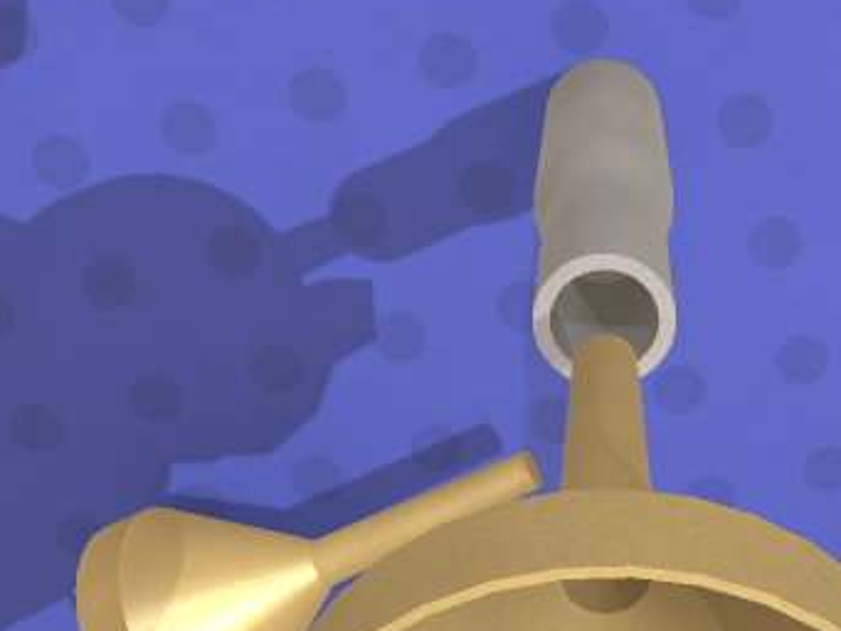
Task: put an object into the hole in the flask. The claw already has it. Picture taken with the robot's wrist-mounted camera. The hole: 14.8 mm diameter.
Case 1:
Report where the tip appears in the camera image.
(604, 363)

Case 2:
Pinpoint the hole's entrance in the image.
(604, 321)

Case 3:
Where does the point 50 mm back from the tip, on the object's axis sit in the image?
(606, 578)

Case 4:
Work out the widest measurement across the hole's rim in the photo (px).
110 px

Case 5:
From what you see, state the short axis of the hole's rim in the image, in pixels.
101 px

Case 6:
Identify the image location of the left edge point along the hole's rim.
(549, 321)

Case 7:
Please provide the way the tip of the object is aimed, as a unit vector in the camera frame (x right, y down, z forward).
[-0.02, -0.32, 0.95]

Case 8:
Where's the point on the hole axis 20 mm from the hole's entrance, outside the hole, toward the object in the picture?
(604, 382)

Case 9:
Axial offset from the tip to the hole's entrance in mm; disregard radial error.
14.2 mm

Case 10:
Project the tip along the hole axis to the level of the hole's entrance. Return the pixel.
(604, 321)
